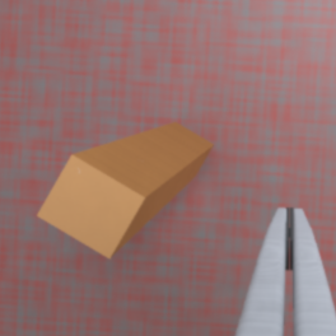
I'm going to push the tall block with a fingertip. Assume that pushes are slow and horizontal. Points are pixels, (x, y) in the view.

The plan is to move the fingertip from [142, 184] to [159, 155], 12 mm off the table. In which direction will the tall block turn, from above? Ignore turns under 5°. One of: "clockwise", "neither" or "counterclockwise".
clockwise
